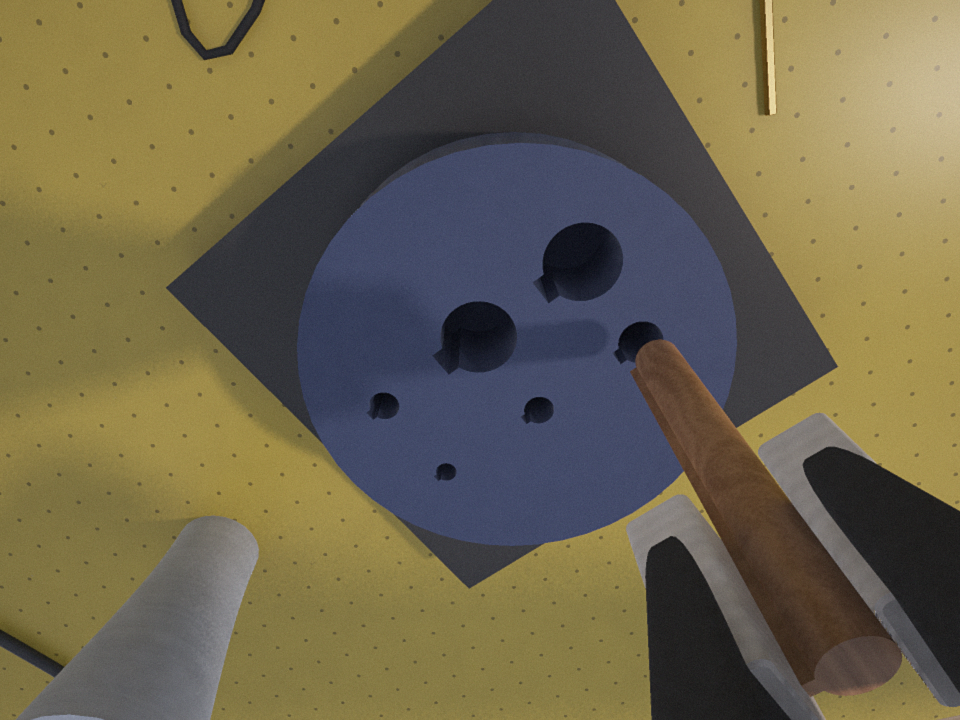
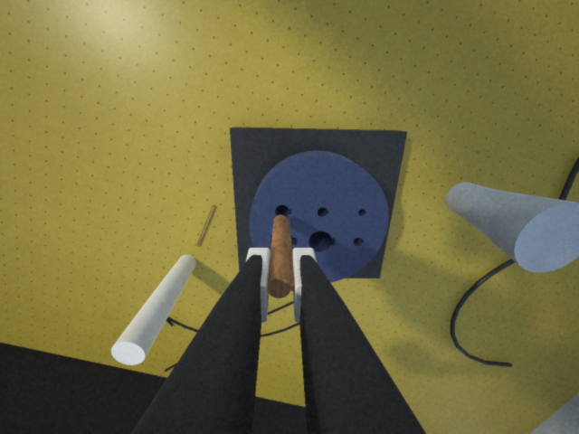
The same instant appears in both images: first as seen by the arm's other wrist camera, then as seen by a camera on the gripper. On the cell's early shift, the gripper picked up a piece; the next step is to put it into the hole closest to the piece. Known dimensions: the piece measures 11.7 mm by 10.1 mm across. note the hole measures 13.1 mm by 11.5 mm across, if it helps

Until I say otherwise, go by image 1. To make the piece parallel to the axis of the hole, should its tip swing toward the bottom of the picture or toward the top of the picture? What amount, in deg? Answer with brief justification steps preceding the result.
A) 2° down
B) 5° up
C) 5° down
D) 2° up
Tip at [657, 359]
50 mm back along its center line: [745, 495]
If it were straight, that would be at [738, 485]
The difference has a component of 10.6 px toward the bottom of the picture
At about 5.3 px/mm, that's 10.6 / 5.3 = 2.0 mm
Its back end leans asin(2.0 / 50) = 2° that way, so its tip points toward the top of the picture
Answer: A

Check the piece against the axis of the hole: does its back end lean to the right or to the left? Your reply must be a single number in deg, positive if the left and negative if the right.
-2

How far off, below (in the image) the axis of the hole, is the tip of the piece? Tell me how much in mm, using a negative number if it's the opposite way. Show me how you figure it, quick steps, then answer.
Tip at [657, 359], hole at [640, 342]
Gap along the axis ≈ 15.4 mm
Pushed straight in, it lands at [641, 334]
Its miss has a component of 7.5 px toward the top of the picture
Scale that way ≈ 3.68 px/mm
Offset = 7.5 / 3.68 = 2.0 mm
Answer: -2.0

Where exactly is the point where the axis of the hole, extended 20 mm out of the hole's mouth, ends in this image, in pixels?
[661, 375]

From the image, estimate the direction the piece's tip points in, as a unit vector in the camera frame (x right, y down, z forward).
[-0.03, -0.43, 0.90]

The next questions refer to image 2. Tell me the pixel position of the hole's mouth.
[282, 211]

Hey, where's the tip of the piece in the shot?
[280, 221]

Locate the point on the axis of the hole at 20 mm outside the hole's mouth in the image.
[282, 221]

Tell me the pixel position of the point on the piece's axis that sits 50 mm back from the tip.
[279, 253]

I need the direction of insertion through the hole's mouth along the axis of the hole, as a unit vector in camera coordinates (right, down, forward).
[-0.03, -0.38, 0.93]

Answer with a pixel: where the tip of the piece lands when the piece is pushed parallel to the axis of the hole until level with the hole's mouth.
[280, 213]

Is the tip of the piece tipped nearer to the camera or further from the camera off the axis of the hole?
further

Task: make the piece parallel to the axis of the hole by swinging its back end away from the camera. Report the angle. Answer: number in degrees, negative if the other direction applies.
3
